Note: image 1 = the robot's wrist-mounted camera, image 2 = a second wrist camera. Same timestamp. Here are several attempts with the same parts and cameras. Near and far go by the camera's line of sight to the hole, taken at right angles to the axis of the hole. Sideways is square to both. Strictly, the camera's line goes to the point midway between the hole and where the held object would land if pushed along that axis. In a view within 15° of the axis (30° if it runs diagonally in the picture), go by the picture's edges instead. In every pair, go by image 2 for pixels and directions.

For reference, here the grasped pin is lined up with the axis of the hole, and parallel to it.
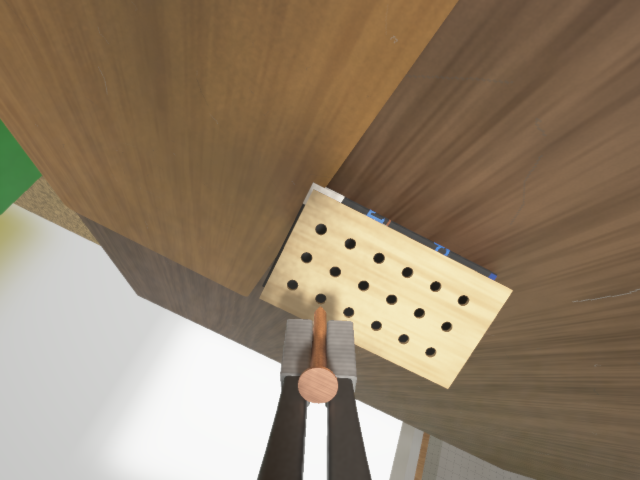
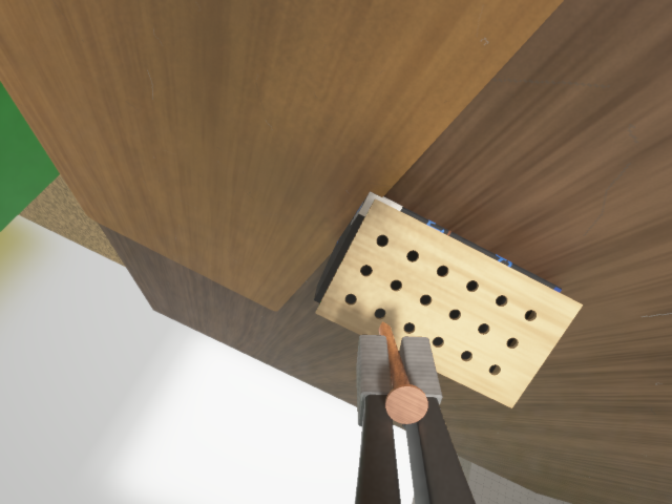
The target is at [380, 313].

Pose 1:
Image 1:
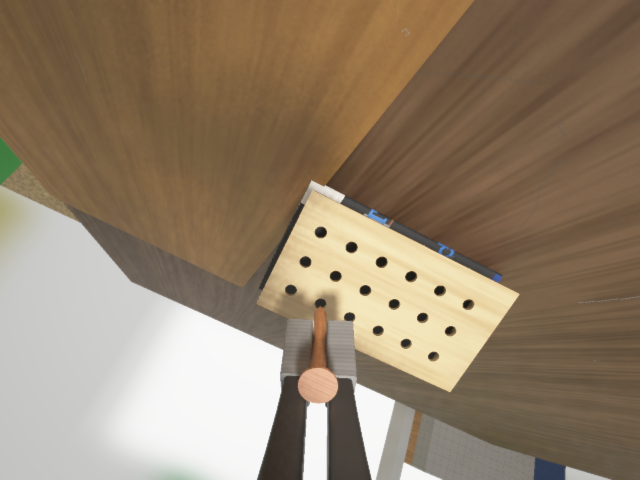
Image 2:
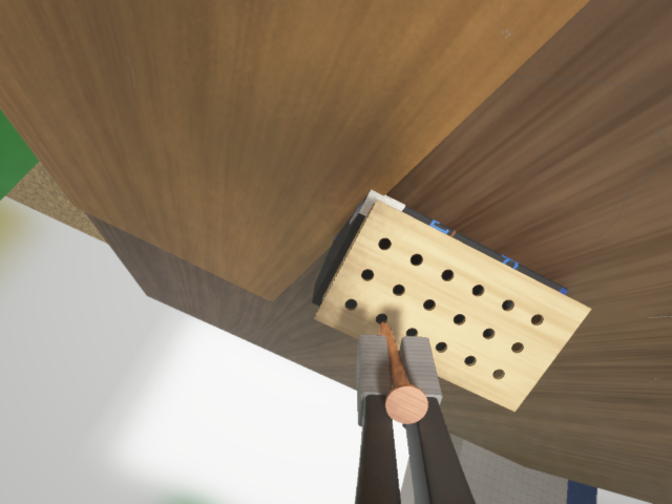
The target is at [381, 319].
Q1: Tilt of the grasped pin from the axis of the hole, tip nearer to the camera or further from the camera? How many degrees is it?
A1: further, 3.5 degrees
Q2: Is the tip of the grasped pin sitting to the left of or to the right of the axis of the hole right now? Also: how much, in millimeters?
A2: 0 mm
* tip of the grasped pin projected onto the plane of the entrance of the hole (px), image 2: [381, 319]
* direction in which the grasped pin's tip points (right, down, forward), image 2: [0.03, -0.19, 0.98]
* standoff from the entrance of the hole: 3 mm

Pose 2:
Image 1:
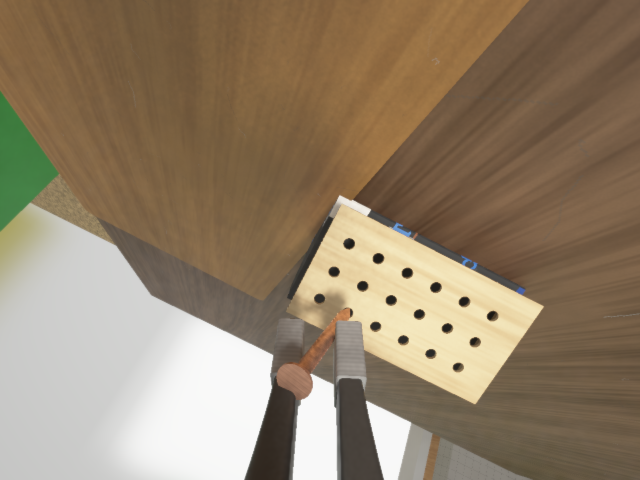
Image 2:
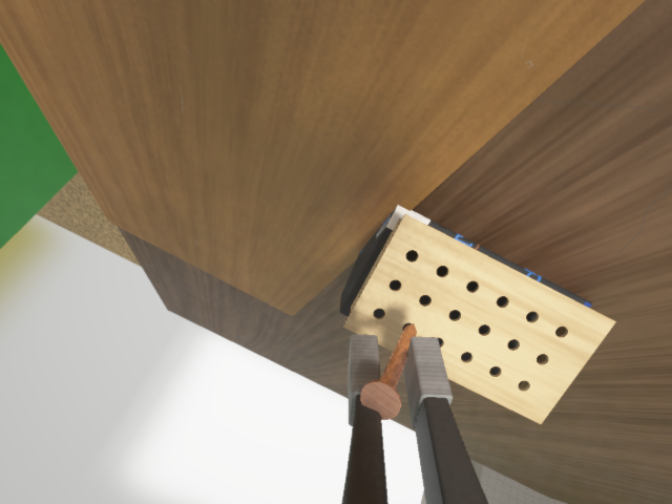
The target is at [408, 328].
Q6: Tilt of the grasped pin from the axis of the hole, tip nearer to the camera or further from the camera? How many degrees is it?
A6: further, 7.9 degrees
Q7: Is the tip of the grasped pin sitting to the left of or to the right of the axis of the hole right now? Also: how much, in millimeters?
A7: right, 3 mm
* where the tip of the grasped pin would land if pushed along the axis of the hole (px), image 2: [409, 315]
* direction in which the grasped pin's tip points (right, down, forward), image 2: [0.38, -0.18, 0.91]
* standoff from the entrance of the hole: 10 mm

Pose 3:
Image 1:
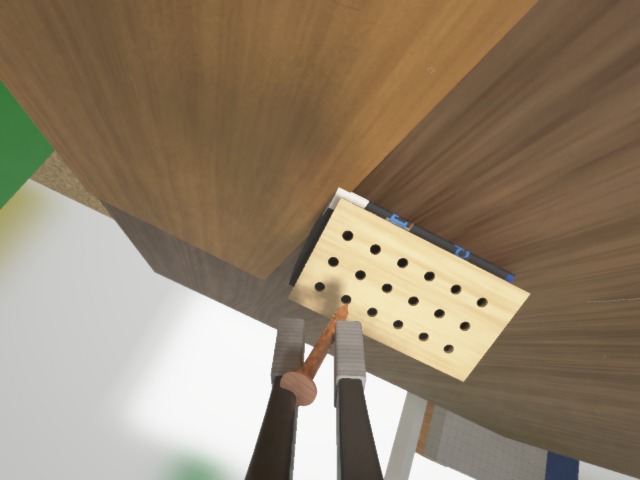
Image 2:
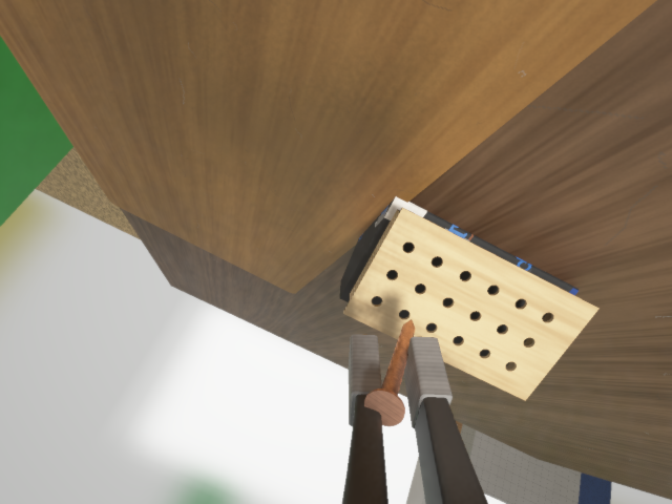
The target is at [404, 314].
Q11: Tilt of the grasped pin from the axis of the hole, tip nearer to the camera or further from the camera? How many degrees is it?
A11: further, 6.5 degrees
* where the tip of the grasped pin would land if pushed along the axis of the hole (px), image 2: [404, 300]
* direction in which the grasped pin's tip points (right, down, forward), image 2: [0.34, -0.25, 0.91]
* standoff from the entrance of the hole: 21 mm

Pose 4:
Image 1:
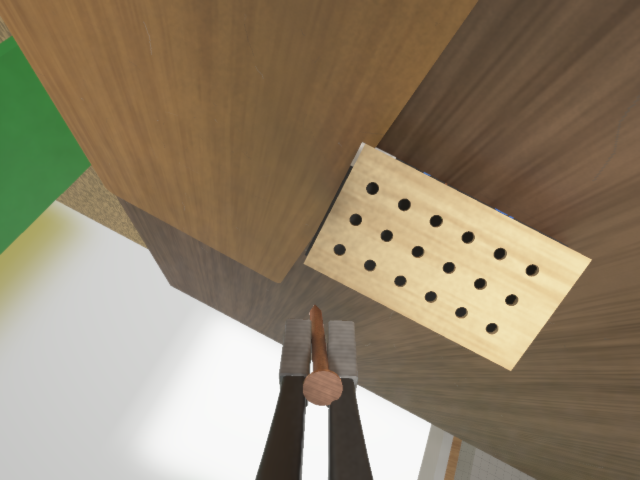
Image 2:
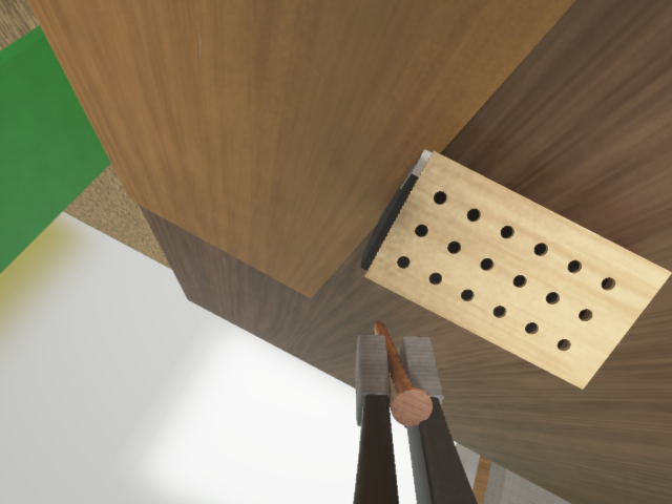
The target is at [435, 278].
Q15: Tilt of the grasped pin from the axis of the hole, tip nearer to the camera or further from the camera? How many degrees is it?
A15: nearer, 4.5 degrees
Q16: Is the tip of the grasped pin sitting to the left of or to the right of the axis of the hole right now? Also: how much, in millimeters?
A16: left, 30 mm
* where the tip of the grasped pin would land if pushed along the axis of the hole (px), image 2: [376, 317]
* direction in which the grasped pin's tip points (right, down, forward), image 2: [-0.04, -0.22, 0.97]
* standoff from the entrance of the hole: 4 mm
